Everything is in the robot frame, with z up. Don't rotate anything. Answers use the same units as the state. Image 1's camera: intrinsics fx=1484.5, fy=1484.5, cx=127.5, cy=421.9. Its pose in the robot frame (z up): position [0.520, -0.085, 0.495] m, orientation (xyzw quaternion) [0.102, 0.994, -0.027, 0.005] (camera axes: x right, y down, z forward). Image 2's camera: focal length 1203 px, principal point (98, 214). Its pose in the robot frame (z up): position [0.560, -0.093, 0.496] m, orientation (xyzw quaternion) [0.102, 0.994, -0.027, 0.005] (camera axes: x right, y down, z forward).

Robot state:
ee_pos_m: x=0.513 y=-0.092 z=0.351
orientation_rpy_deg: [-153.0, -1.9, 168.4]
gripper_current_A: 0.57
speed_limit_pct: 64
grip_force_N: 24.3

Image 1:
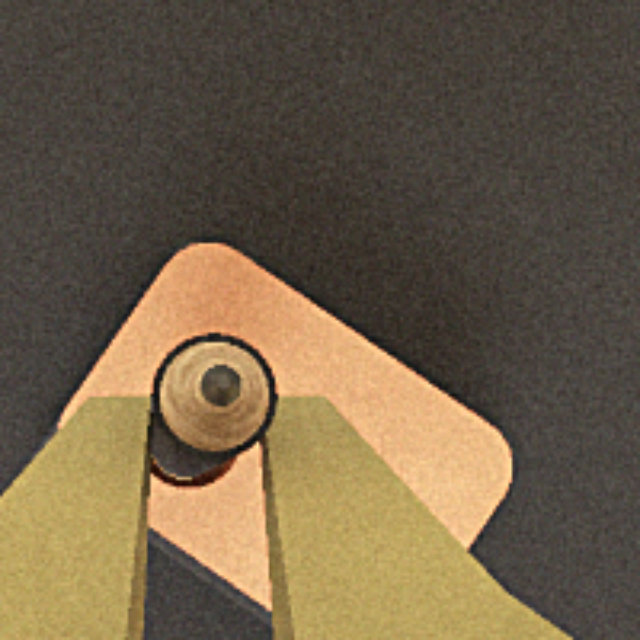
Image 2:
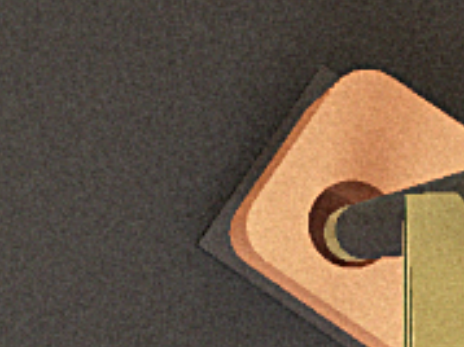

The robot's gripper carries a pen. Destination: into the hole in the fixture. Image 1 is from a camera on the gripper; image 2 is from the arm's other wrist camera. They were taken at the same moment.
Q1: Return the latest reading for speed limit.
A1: 64%

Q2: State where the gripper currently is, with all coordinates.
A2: x=0.513 y=-0.092 z=0.351
